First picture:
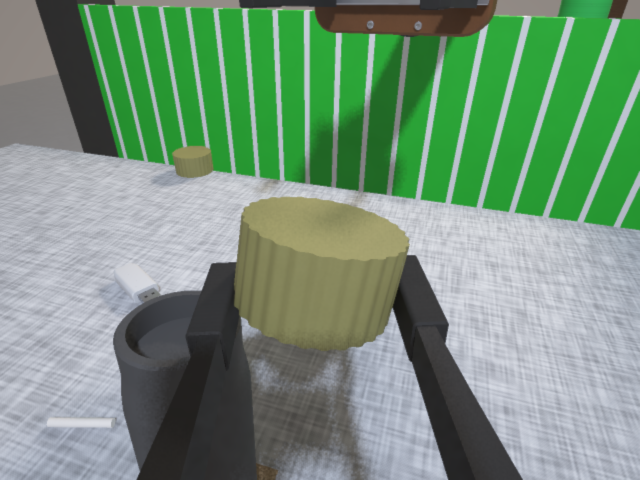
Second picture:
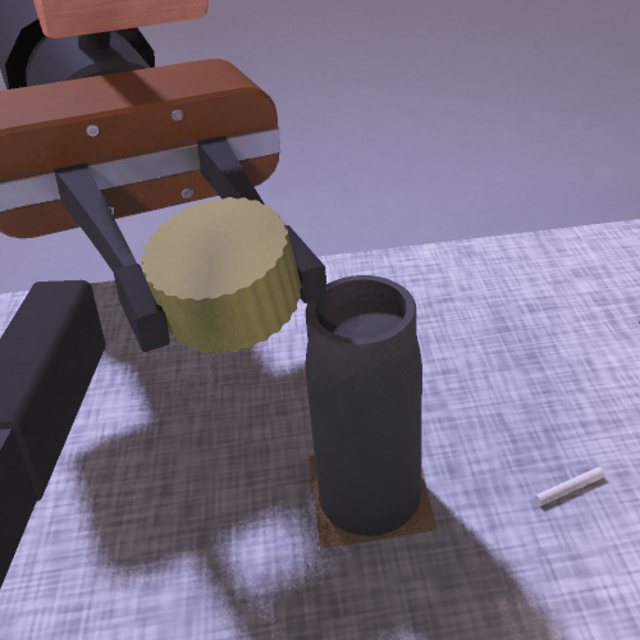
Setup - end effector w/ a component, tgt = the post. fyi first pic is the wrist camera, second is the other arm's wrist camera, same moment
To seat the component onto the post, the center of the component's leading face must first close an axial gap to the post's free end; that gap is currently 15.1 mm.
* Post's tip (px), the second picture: (360, 307)
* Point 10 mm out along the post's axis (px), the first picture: (175, 297)
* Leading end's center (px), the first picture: (311, 300)
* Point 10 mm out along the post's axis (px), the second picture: (359, 284)
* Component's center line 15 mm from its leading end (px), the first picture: (320, 253)
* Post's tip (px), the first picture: (179, 323)
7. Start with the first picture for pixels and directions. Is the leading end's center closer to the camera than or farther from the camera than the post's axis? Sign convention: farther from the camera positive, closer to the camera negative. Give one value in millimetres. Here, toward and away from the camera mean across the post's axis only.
-15
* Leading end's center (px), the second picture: (233, 299)
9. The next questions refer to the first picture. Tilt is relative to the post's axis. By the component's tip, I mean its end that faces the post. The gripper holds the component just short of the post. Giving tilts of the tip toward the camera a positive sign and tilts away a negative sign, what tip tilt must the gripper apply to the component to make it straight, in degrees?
-3.7°
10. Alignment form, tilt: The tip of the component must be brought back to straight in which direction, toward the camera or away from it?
The tip must be brought back 3.7° away from the camera.
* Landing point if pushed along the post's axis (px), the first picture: (310, 341)
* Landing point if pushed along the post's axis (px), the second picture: (238, 334)
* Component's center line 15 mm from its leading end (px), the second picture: (221, 266)
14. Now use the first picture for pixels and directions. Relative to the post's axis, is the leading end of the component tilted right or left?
Left
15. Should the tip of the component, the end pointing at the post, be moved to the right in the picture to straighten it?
Yes
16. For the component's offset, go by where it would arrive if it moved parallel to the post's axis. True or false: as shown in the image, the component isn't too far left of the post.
True
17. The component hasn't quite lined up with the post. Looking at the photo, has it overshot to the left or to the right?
It has overshot to the right.
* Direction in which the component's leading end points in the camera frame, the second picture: [0.10, 0.73, 0.67]
